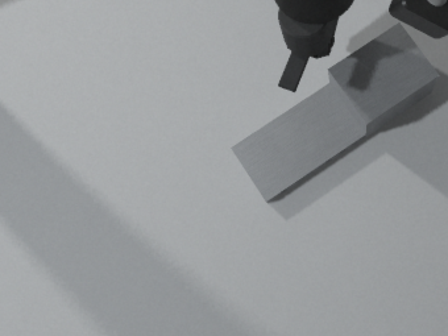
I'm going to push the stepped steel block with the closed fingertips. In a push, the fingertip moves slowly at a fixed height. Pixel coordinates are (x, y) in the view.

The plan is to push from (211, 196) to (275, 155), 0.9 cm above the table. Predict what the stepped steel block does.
It slides along with almost no turn.
